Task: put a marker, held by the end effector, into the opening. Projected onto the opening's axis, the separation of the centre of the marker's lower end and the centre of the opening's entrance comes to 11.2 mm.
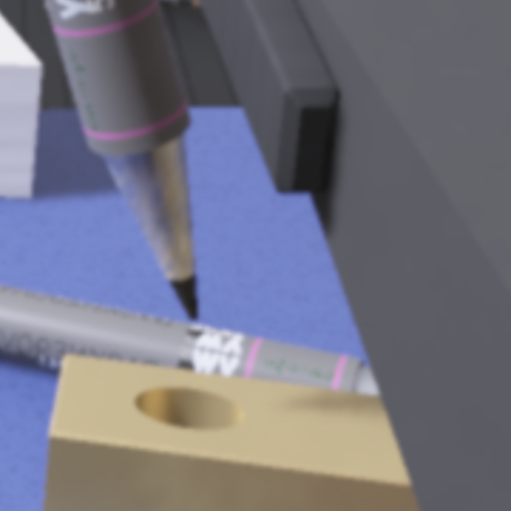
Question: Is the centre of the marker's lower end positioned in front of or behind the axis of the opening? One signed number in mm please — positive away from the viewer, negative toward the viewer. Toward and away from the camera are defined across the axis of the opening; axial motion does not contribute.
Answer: -1.1

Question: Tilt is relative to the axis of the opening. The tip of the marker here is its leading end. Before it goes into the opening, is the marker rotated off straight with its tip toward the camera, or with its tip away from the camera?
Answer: It's rotated with its tip away from the camera.

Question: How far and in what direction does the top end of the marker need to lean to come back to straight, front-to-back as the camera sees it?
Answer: 10° away from the camera

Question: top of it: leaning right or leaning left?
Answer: left

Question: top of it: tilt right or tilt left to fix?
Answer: right

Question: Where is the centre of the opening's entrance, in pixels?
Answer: (189, 408)

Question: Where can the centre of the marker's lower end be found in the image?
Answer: (194, 318)

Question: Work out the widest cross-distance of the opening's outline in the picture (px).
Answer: 110 px

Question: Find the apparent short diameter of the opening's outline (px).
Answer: 40 px

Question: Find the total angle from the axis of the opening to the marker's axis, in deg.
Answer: 21 deg
